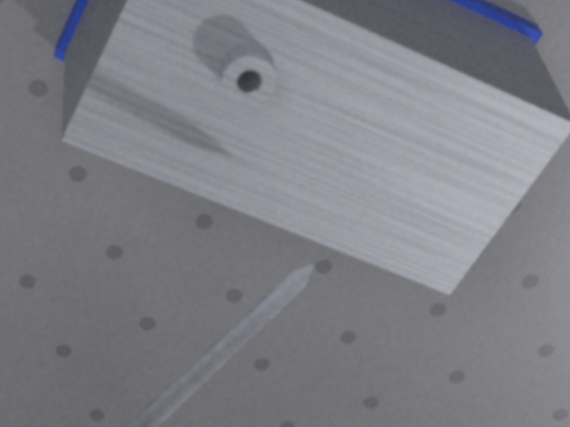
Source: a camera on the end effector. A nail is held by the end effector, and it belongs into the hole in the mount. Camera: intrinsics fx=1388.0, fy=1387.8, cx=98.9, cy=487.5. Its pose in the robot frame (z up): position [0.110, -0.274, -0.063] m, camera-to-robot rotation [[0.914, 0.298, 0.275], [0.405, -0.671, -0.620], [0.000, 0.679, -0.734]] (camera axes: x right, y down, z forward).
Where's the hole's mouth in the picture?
[249, 82]
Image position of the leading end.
[312, 266]
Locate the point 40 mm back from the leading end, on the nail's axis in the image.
[169, 399]
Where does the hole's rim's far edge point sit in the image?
[251, 92]
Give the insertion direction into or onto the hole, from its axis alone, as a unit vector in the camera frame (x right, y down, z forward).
[0.00, -0.68, 0.73]
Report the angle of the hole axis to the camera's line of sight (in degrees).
27°
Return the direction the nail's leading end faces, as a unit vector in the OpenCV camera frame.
[0.56, -0.54, 0.63]
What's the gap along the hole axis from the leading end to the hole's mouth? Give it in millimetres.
8.4 mm
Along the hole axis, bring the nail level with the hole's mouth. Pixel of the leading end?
[306, 235]
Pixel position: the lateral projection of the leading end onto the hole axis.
[254, 110]
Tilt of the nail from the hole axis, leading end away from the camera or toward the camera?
away
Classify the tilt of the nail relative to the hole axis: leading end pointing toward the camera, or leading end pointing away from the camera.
away
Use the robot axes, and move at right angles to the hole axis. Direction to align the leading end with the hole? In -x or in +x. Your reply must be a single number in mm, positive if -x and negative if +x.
19.9
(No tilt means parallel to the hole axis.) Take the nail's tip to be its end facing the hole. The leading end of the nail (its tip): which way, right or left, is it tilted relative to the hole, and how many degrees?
Right, 33°
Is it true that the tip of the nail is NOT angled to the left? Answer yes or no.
yes
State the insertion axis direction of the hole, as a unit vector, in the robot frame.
[0.00, 0.00, -1.00]
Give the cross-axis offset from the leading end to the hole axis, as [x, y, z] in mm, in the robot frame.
[-19.9, 18.8, 0.0]
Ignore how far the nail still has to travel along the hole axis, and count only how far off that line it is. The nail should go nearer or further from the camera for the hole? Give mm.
Nearer, 27.1 mm.
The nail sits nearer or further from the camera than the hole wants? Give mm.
Further, 27.1 mm.
